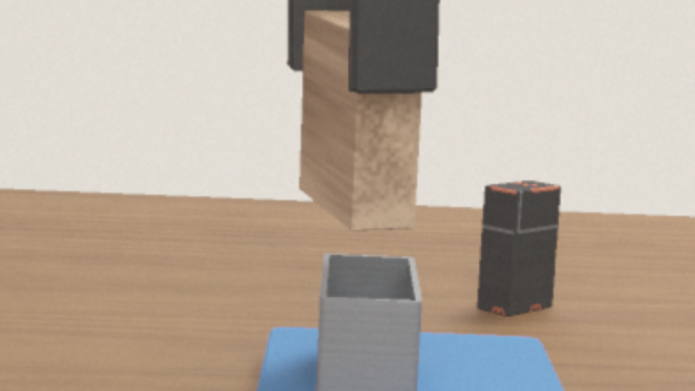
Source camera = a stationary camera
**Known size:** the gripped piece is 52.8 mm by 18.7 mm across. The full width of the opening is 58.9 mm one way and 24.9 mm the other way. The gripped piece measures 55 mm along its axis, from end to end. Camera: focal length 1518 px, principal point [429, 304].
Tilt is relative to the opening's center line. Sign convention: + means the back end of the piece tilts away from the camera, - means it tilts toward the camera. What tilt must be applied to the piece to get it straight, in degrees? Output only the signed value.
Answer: +3

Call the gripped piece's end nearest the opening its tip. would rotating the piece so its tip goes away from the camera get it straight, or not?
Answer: no

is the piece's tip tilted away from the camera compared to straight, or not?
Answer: yes

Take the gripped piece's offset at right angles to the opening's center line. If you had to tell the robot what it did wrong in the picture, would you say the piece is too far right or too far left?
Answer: I'd say it's too far left.

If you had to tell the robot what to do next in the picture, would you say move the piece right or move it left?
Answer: I'd say move it right.

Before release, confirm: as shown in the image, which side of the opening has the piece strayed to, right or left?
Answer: Left
